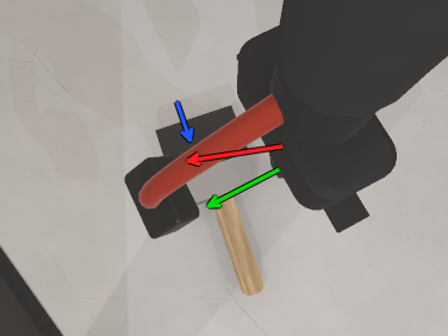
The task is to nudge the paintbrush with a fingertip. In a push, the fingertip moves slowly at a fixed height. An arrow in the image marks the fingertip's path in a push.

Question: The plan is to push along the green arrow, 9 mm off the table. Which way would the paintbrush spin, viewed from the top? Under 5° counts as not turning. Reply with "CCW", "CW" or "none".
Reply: CW
